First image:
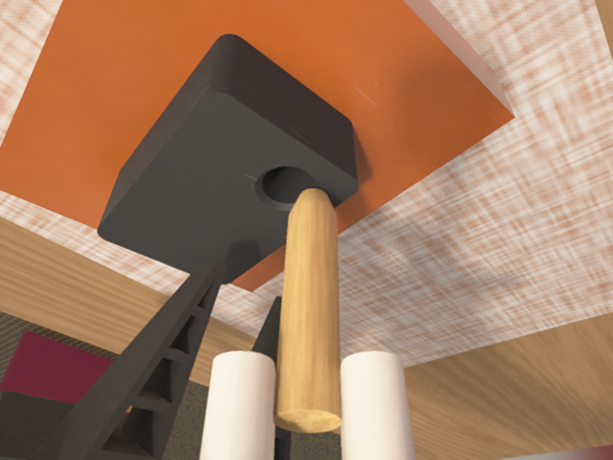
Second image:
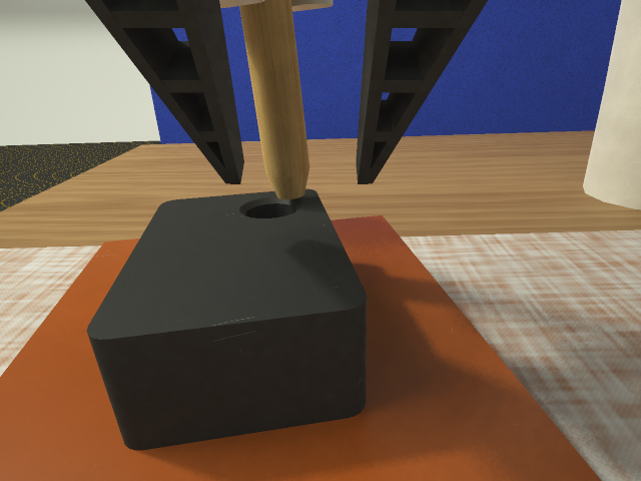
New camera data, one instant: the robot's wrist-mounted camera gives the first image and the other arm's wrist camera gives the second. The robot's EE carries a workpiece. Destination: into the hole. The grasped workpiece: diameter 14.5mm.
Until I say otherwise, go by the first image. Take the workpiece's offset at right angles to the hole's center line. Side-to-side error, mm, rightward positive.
7.9 mm
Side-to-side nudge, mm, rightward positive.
-7.9 mm
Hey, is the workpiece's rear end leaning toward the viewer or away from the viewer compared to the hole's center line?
toward
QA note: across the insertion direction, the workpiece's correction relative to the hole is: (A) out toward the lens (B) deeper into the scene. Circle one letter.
A
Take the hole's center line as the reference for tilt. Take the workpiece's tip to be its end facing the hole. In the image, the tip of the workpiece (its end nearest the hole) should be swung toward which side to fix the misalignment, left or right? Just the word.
left
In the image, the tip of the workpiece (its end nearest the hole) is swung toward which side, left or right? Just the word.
right
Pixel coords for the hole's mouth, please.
(287, 189)
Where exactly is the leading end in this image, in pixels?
(313, 199)
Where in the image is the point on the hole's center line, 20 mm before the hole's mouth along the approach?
(285, 241)
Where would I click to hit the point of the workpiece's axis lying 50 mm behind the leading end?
(309, 350)
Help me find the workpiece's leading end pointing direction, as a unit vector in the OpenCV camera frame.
[0.03, -0.74, 0.67]
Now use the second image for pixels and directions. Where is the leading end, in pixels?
(291, 195)
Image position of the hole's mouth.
(270, 207)
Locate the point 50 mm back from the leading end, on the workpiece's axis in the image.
(268, 27)
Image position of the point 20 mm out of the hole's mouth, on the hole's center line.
(264, 145)
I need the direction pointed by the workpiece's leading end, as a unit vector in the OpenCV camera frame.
[0.10, 0.91, 0.40]
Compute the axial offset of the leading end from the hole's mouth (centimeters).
0.22 cm
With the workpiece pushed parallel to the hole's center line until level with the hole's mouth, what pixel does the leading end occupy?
(291, 201)
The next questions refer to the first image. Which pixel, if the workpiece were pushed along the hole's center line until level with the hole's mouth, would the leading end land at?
(313, 193)
